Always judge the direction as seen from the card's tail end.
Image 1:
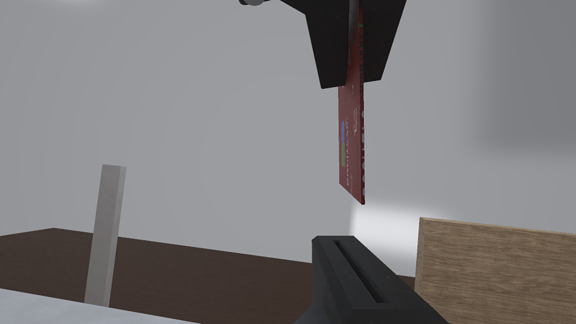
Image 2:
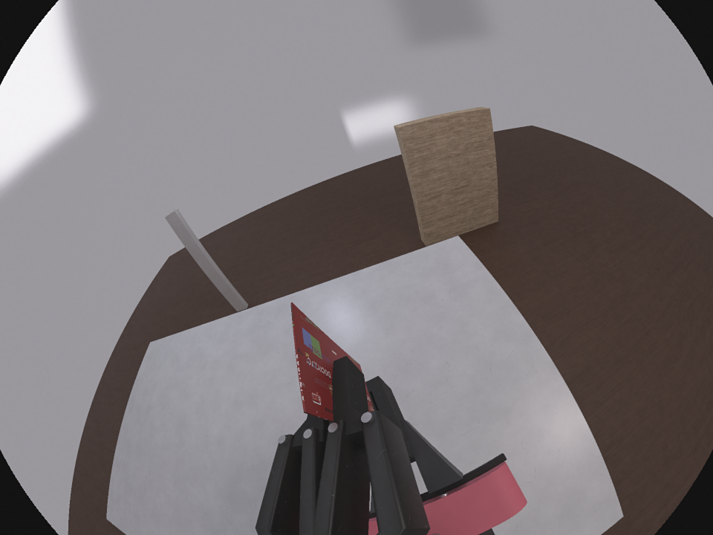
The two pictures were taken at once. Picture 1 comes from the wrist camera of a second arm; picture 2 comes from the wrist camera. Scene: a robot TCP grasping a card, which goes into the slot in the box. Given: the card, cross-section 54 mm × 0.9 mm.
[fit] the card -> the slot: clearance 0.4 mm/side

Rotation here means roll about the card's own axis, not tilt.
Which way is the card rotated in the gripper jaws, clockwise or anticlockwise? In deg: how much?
Anticlockwise, 3 degrees
